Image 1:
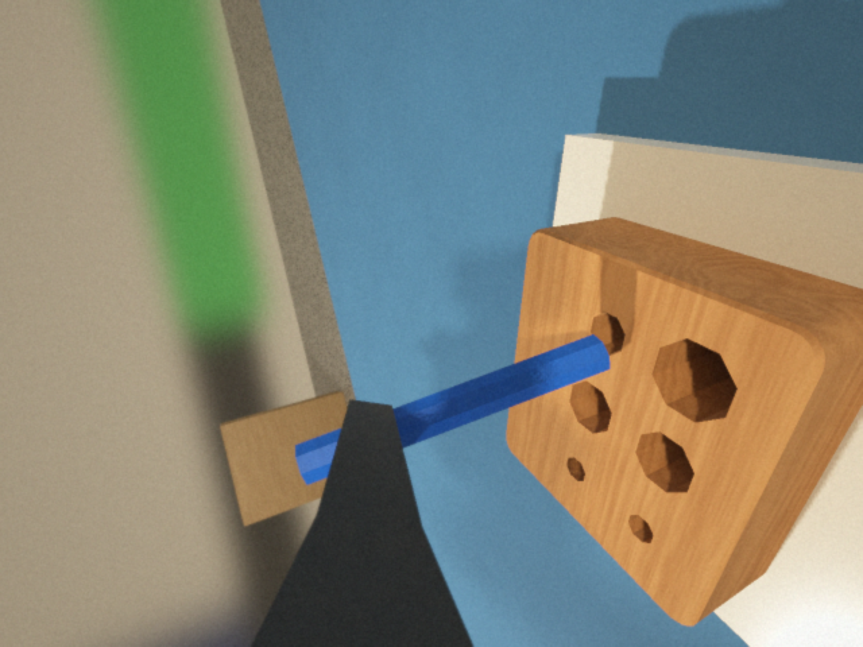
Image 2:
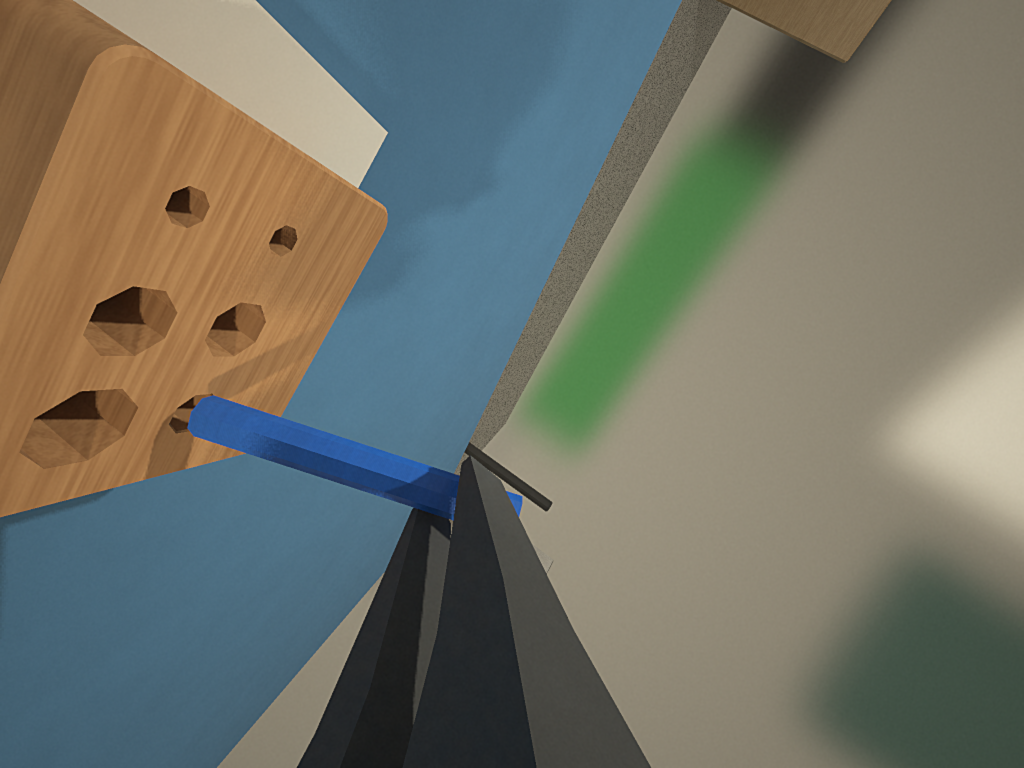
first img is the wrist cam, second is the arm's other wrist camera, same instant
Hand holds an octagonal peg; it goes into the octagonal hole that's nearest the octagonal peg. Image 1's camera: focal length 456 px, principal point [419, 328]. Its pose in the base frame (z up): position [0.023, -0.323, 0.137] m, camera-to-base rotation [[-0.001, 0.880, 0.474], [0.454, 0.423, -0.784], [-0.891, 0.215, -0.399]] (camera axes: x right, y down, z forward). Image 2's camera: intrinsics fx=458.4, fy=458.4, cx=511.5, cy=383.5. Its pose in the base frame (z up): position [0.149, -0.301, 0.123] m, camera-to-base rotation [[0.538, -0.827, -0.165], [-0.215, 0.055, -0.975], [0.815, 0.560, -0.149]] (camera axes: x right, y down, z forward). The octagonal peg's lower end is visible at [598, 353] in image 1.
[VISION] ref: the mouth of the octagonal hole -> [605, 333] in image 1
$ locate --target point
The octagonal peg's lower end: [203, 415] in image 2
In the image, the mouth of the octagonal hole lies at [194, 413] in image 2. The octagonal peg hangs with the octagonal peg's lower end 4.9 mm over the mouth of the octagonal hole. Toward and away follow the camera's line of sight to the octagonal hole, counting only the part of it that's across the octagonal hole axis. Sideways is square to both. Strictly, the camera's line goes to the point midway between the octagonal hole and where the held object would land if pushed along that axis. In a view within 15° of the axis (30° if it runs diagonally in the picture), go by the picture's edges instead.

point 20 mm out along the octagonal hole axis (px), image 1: [547, 351]
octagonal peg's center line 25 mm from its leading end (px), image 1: [509, 386]
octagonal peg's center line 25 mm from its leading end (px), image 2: [302, 447]
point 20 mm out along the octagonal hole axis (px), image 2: [252, 460]
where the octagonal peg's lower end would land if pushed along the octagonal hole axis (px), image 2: [189, 404]
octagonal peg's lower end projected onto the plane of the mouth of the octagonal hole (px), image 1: [611, 348]

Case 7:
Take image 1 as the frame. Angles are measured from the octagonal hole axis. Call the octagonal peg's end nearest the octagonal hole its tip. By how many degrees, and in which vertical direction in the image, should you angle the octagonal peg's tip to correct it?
3.1° down

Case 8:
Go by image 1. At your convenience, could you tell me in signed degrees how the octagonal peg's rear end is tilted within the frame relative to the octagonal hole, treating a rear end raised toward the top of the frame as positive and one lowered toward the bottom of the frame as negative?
-3.1°

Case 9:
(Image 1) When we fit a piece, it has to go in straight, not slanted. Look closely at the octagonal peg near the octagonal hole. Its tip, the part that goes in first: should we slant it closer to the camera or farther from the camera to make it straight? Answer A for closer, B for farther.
B

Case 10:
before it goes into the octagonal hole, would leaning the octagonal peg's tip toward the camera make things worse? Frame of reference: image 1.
yes

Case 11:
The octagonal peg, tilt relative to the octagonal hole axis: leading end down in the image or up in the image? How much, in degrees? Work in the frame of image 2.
18.7 degrees down
